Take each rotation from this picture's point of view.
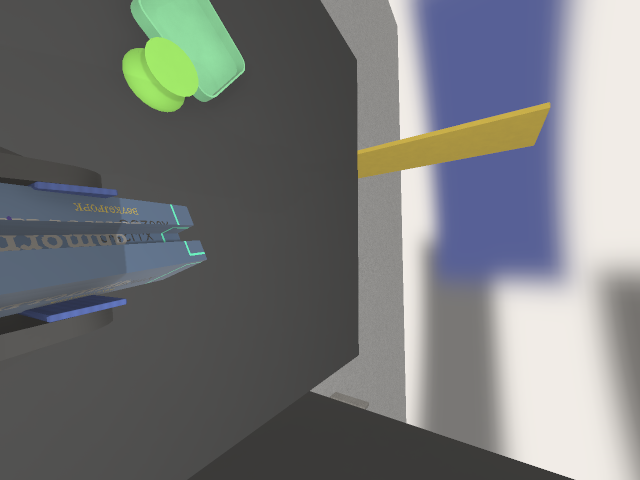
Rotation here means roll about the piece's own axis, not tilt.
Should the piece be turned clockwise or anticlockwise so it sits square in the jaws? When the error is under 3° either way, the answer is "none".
clockwise
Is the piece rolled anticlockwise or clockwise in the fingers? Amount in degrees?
anticlockwise, 19°
